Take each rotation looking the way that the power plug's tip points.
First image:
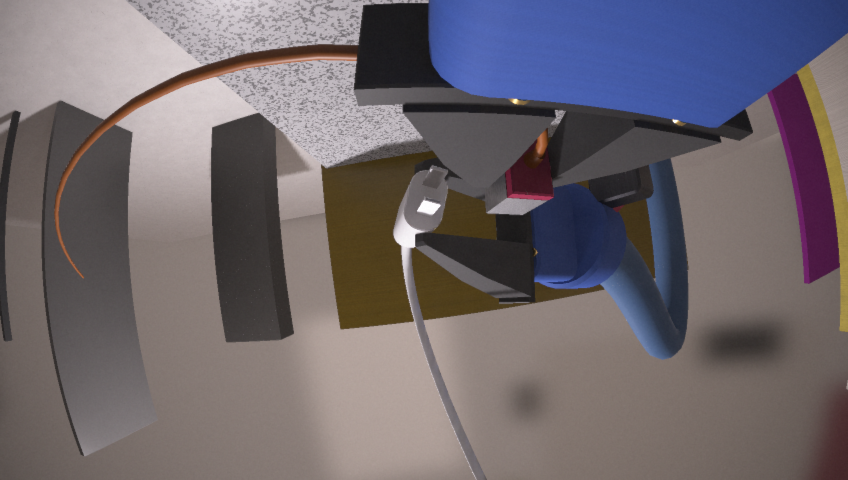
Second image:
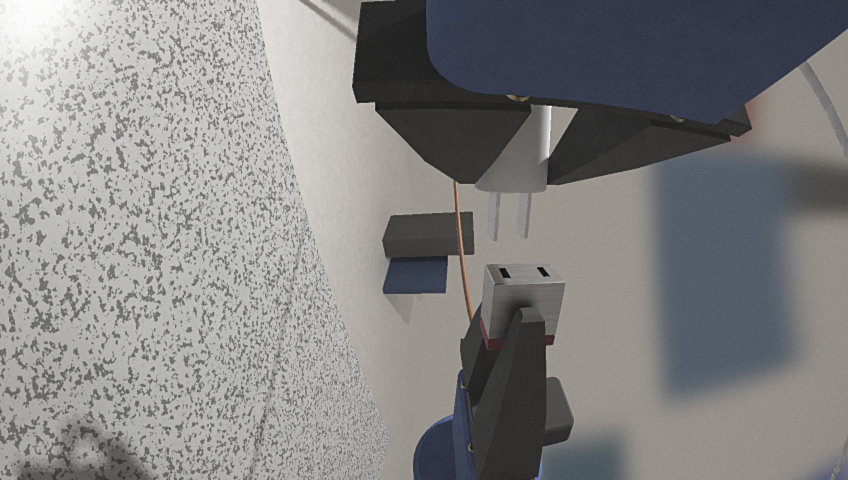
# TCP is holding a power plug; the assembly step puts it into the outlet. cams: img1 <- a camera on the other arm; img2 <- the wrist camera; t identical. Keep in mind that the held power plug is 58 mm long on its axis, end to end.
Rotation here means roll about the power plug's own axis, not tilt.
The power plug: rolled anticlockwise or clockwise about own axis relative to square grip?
anticlockwise
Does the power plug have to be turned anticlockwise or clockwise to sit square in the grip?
clockwise
